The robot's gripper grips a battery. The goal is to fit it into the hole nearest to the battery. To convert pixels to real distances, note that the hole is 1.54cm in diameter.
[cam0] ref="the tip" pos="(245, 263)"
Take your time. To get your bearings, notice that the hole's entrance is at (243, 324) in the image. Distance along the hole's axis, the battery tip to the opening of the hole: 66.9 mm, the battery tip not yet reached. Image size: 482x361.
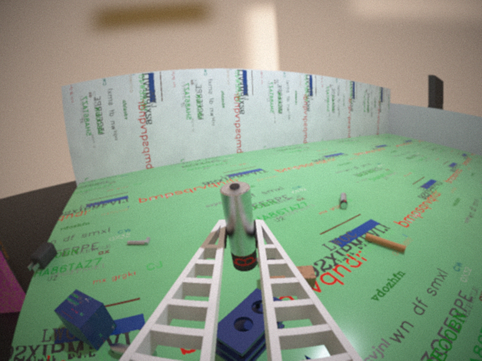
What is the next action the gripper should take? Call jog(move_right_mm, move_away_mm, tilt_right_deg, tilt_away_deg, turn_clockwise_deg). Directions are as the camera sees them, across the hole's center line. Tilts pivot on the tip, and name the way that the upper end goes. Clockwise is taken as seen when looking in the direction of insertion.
jog(-3.6, 2.7, 4, 5, 0)
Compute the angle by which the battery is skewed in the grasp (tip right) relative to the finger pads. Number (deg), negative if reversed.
6
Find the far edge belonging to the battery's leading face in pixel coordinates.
(244, 255)
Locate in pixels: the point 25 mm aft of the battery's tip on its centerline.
(240, 230)
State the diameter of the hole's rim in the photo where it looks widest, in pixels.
20
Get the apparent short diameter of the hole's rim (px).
15
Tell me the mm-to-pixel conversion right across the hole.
1.3
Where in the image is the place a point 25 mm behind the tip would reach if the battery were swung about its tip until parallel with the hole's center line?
(243, 227)
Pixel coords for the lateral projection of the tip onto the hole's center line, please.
(238, 260)
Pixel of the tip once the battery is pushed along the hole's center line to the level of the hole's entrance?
(248, 326)
